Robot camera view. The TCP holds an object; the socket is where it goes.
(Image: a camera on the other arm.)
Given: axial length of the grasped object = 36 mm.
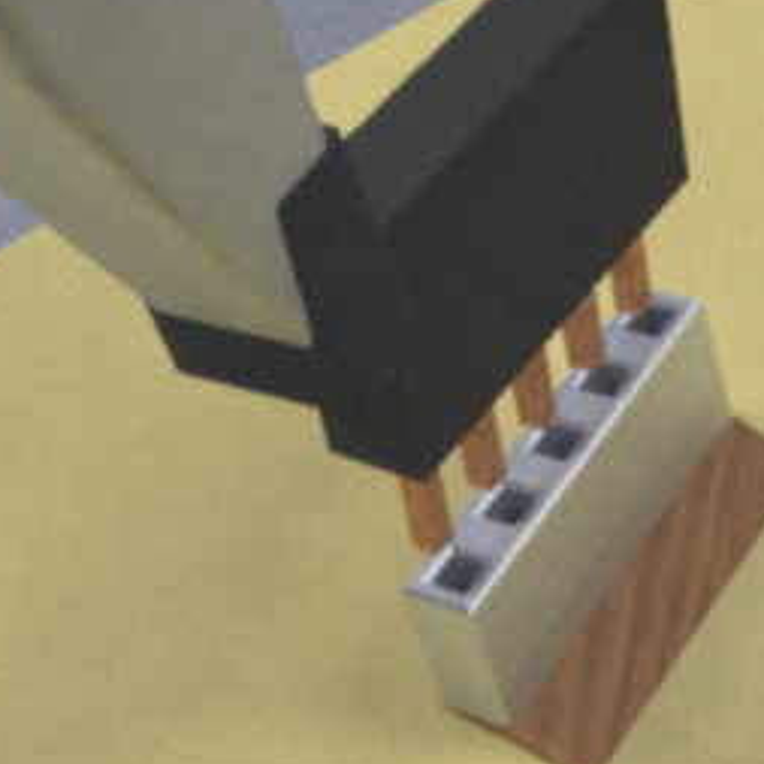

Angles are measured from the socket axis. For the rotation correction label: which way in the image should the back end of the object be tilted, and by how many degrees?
Left, 5°
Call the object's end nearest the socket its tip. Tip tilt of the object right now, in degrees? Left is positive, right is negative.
+5°
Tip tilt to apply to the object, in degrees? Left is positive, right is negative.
-5°
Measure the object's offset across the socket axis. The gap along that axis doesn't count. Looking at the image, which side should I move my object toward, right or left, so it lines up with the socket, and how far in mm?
Right, 1.0 mm
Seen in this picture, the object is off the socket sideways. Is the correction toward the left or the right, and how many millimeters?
Toward the right, 1.0 mm
